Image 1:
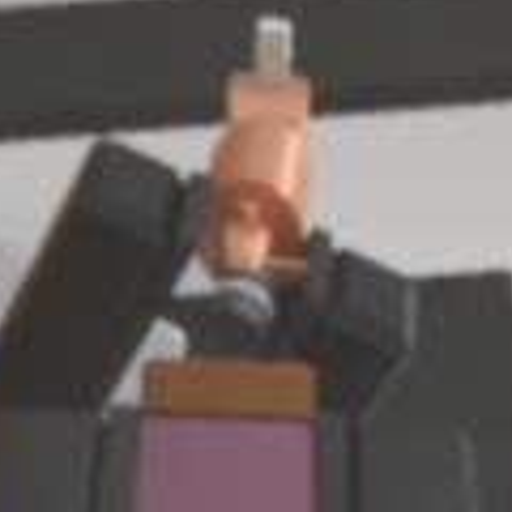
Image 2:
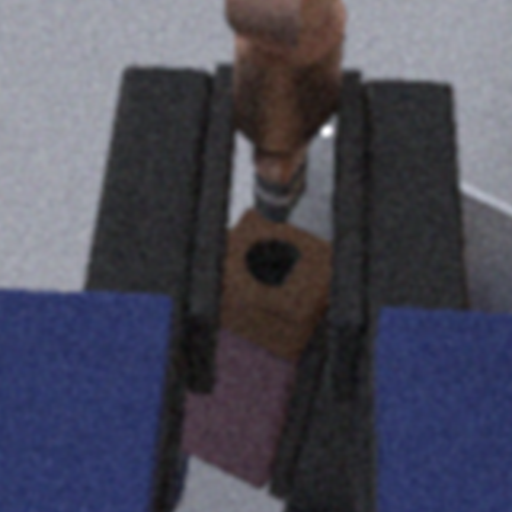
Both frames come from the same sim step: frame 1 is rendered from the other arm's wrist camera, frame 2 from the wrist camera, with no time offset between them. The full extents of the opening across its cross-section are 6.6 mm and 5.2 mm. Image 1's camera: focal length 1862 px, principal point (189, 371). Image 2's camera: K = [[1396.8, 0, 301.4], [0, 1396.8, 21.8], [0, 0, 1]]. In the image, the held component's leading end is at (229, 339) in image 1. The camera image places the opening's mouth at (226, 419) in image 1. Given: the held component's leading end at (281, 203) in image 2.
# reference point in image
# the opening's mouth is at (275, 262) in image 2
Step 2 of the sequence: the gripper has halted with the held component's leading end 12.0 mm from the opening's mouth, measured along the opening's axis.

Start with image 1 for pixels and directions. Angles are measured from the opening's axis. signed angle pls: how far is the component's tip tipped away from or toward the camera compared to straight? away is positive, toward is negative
-4°
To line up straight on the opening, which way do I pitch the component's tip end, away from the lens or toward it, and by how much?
Away from the lens, 4°
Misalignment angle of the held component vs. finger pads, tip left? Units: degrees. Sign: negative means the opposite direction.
0
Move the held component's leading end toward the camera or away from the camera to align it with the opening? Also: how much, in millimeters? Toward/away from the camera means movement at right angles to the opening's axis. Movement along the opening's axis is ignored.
2.2 mm toward
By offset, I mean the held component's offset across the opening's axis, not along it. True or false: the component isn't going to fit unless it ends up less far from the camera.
True
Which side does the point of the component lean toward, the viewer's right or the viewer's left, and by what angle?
The viewer's left, 5°
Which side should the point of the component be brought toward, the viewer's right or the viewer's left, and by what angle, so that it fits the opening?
The viewer's right, 5°
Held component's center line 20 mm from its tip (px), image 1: (254, 209)
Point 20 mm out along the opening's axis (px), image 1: (233, 259)
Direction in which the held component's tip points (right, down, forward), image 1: [-0.13, 0.62, -0.78]
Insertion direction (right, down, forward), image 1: [-0.05, 0.67, -0.74]
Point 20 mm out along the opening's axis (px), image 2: (301, 137)
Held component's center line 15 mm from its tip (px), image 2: (286, 102)
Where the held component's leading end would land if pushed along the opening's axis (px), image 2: (266, 275)
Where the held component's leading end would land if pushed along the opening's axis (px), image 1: (225, 439)
